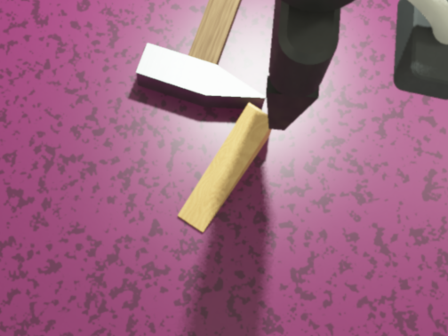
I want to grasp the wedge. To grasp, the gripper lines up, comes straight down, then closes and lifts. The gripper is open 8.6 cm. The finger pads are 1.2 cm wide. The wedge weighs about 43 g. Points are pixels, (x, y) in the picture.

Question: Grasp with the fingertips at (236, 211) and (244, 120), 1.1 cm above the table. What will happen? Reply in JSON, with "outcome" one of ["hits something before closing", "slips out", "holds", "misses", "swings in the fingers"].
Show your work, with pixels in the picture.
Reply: Way in: a finger hits the wedge at (253, 108).
Answer: {"outcome": "hits something before closing"}
